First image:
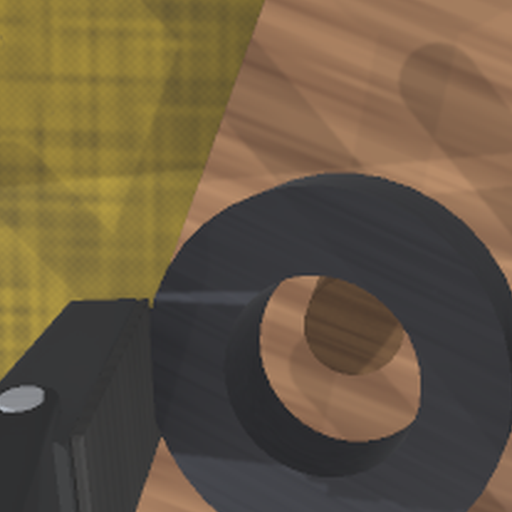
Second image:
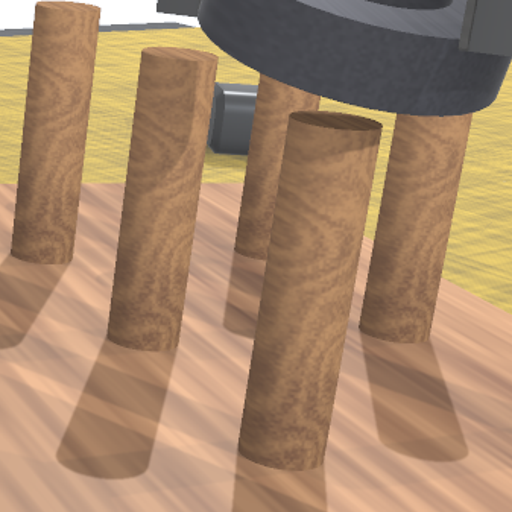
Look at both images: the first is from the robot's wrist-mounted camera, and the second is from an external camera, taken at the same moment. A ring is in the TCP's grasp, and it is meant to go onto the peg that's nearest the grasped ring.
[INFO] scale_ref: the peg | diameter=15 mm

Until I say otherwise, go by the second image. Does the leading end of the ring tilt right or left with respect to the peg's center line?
left
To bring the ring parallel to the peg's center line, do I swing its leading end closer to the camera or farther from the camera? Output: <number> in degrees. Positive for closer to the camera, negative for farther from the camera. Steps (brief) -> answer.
If it were straight, the ring would be seen about 82° from end-on
It's seen about 73° from end-on
Its rear end leans 82 - 73 = 9° closer to the camera, so its leading end points farther from the camera
=> 9
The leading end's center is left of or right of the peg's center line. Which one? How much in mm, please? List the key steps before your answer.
Leading end at [345, 51], peg at [335, 120]
Gap along the axis ≈ 11.2 mm
Pushed straight on, it lands at [333, 120]
Its miss has a component of 1.8 px left
Scale that way ≈ 6.29 px/mm
Offset = 1.8 / 6.29 = 0.3 mm
=> left, 0.3 mm
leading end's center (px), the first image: [348, 348]
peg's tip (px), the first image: [354, 326]
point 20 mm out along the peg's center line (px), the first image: [343, 374]
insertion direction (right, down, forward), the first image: [0.05, -0.15, 0.99]
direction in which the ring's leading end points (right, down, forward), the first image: [0.27, -0.12, 0.95]
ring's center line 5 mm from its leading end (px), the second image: [355, 22]
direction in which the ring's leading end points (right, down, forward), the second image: [-0.17, 0.84, 0.52]
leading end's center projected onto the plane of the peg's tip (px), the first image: [354, 323]
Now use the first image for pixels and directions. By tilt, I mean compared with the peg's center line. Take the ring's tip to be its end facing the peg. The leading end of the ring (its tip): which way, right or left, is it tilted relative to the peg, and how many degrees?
Right, 13°
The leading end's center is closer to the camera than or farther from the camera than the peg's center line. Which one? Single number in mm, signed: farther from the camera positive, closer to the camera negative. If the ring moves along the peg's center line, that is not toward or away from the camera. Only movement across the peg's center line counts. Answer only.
-0.4
